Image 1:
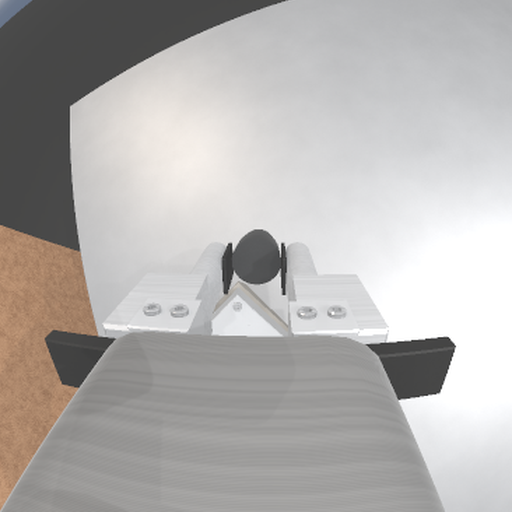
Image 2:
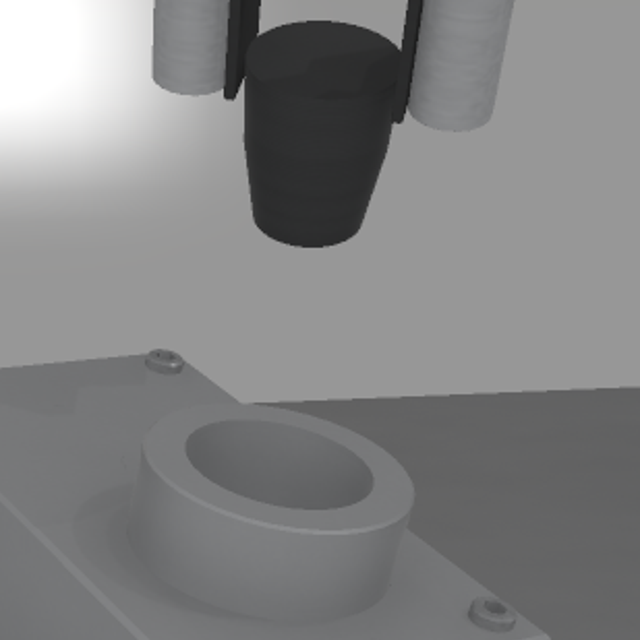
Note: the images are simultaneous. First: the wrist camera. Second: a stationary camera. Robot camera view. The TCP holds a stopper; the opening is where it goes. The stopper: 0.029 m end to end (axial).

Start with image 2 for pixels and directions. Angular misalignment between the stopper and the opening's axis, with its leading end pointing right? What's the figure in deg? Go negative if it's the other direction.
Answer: 6
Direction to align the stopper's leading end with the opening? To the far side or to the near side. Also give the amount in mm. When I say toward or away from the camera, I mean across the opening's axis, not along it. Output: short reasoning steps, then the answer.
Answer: Image 2: leading end at [307, 216], opening at [279, 462]
Image 1: leading end at [258, 244], opening at [277, 384]
Let g be the gap along the axis, d the offset away from image 2's camera, and s the offset to the right in image 2
s ≈ -4.1 mm
In image 2 it looks 41.2 mm out along the axis: 0.91 g + 0.42 d = 41.2
In image 1 it looks -79.0 mm out along the axis: 0.45 g - 0.89 d + 0.11 s = -79.0
Solving: g = 3.7 mm, d = 90.1 mm
Answer: Near side, 90.1 mm
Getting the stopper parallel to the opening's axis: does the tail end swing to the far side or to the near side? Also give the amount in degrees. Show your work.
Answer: If it were straight, the stopper would be seen about 73° from end-on
It's seen about 57° from end-on
Its tail end leans 73 - 57 = 16° to the near side, so its leading end points to the far side
Answer: Far side, 16 deg
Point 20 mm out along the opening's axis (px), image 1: [280, 399]
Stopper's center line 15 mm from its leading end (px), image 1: [257, 252]
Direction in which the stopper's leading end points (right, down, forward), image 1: [0.00, -0.28, 0.96]
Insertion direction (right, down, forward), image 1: [-0.08, 0.01, 1.00]
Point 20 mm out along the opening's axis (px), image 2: [315, 312]
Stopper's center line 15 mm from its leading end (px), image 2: [316, 136]
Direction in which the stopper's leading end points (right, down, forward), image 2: [0.01, 0.69, 0.73]
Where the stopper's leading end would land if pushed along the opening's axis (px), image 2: [303, 236]
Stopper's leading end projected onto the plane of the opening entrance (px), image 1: [258, 244]
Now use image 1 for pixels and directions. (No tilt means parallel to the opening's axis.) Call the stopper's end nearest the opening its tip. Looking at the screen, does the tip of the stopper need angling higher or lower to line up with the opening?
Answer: Lower
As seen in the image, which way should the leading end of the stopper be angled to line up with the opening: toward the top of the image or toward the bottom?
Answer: bottom
